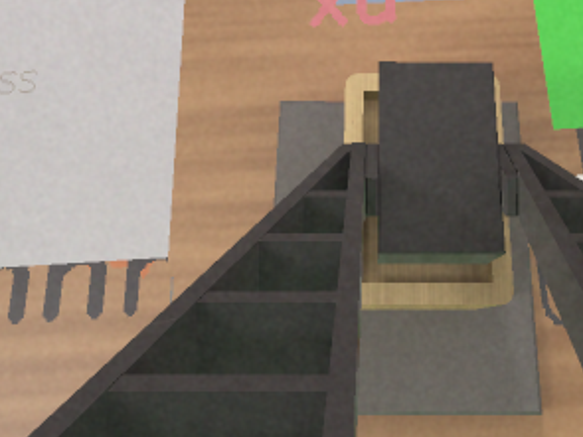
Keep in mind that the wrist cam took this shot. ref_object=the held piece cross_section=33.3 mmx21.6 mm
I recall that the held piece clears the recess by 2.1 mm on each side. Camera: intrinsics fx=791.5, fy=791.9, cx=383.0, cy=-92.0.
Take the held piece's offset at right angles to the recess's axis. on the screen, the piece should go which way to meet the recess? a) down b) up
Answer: a
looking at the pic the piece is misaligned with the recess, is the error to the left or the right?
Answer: to the right
